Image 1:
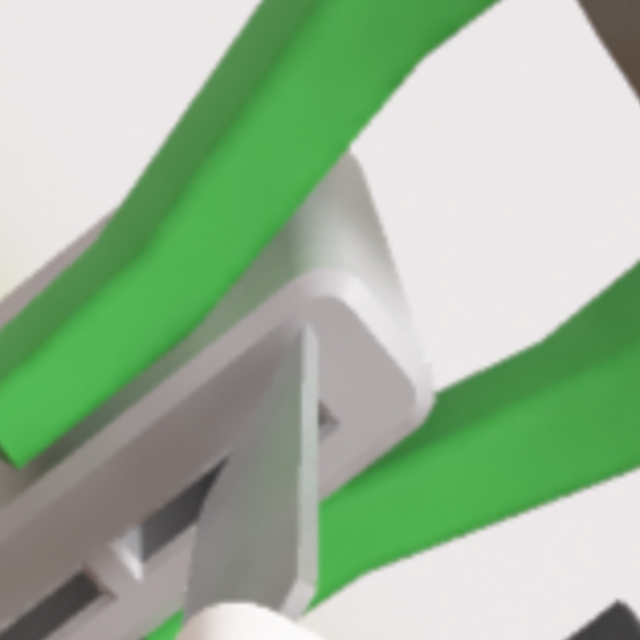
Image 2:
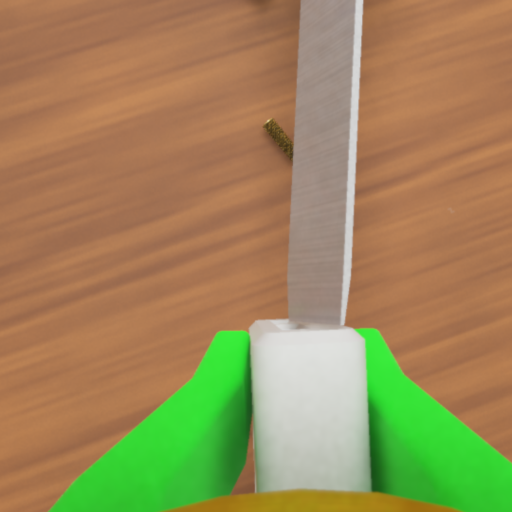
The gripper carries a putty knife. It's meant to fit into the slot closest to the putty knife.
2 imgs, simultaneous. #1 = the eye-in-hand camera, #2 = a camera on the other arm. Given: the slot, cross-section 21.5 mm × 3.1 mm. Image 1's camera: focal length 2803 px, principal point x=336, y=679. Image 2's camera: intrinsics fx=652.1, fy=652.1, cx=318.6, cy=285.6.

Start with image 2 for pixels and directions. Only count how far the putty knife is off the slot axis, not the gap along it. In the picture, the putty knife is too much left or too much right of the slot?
Too much right
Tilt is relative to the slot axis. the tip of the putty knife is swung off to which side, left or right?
left
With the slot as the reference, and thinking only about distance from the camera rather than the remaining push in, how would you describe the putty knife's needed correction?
Further from the camera
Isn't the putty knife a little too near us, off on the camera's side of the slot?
Yes
